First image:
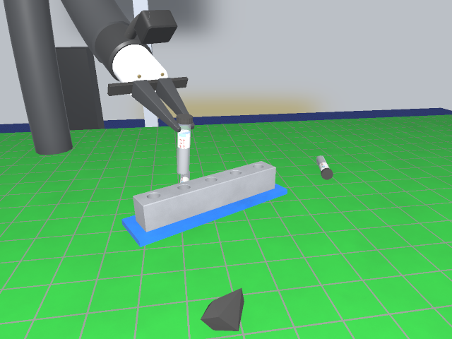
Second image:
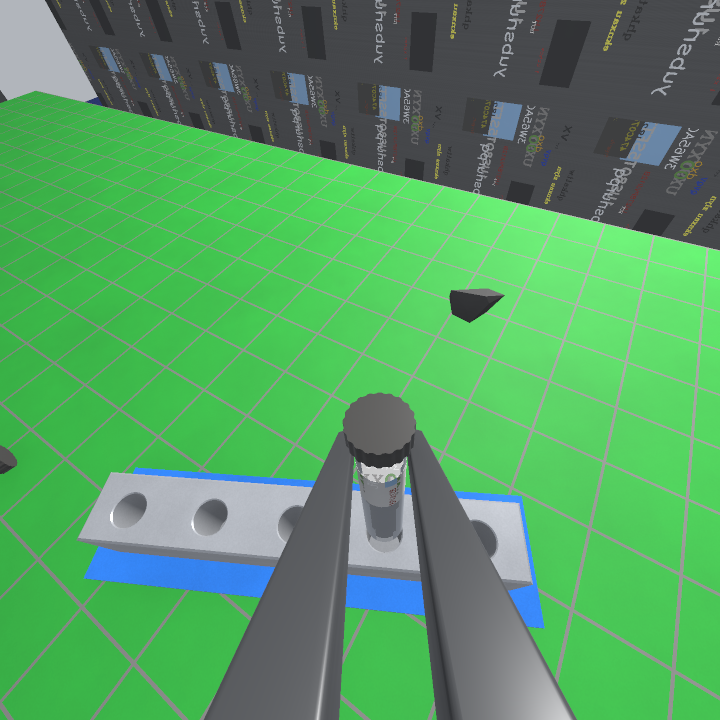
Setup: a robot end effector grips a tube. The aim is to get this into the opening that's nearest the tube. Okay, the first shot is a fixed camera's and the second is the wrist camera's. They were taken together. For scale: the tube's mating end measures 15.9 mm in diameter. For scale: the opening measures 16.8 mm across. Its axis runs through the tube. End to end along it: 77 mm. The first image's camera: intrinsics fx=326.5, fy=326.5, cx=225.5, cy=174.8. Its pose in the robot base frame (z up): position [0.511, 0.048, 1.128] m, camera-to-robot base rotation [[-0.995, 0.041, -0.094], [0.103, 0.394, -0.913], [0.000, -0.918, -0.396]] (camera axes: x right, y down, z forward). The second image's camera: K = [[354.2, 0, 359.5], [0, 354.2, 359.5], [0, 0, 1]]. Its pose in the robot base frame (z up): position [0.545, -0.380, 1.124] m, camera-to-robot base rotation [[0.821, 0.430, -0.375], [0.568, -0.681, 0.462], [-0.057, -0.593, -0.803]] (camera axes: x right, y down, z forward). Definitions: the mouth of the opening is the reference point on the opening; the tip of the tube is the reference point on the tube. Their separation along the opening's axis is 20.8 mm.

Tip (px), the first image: (183, 172)
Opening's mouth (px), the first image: (183, 187)
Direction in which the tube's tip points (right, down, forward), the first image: [-0.09, 0.88, 0.47]
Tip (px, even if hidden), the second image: (384, 522)
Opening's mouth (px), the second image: (384, 532)
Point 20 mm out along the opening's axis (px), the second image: (384, 522)
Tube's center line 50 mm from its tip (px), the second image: (381, 468)
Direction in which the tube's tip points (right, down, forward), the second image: [0.07, 0.69, 0.73]
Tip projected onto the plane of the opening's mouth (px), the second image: (384, 532)
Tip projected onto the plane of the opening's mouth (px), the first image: (183, 187)

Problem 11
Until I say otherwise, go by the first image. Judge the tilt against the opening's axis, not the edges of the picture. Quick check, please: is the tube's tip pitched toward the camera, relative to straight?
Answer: No

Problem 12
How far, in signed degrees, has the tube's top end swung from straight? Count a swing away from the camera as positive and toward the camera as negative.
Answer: -6°

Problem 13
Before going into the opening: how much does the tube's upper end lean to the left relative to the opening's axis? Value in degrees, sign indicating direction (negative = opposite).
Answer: -4
